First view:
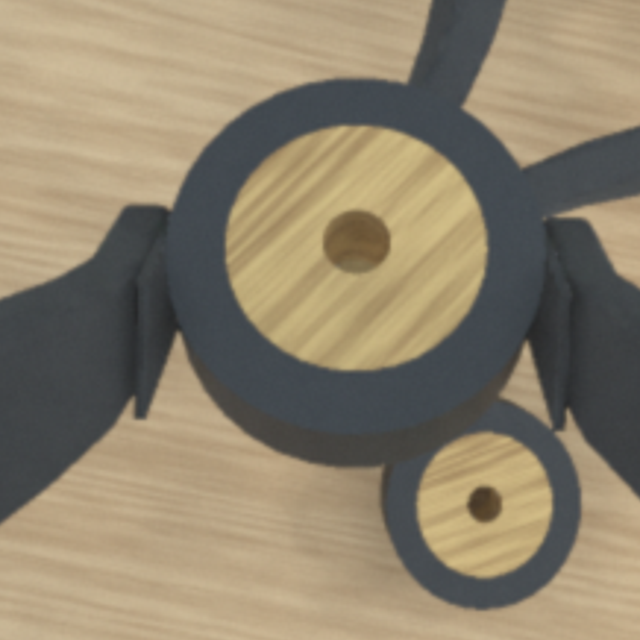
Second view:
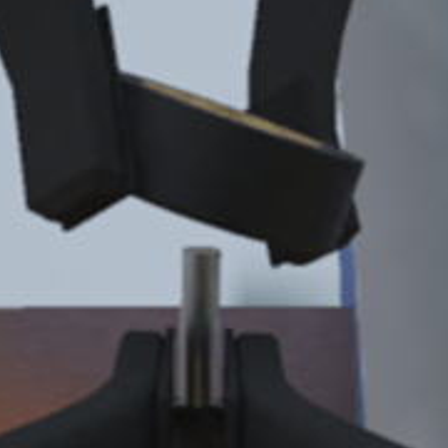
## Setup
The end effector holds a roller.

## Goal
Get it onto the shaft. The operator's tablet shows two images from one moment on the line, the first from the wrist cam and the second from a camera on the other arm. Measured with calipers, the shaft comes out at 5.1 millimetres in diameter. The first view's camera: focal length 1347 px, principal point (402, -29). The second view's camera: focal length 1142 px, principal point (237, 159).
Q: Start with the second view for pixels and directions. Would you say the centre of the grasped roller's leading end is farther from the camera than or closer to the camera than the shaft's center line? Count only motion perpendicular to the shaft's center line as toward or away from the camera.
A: farther

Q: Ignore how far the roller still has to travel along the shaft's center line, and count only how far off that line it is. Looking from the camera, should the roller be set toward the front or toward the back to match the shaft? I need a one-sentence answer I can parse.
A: It should be set toward the front.

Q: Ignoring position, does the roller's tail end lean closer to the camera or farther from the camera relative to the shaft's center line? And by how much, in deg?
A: 1.2° farther

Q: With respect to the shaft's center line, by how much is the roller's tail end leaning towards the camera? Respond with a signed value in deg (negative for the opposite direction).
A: -1.2

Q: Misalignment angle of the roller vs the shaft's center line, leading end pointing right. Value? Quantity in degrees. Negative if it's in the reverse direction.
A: -18.2
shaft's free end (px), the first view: (360, 274)
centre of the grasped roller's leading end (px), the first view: (355, 289)
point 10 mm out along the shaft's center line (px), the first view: (384, 258)
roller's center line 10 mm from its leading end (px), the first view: (356, 251)
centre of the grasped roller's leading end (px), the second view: (200, 202)
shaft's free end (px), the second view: (201, 249)
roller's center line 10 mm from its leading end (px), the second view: (225, 131)
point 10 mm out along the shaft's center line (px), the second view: (203, 173)
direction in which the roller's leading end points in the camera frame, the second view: [-0.34, 0.94, 0.08]
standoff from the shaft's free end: 5.7 mm
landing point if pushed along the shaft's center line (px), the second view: (199, 244)
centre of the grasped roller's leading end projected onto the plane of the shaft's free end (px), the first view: (341, 297)

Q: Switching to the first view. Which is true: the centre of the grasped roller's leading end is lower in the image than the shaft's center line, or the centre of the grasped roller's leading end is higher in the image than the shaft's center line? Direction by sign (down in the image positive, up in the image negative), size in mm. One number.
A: 2.6
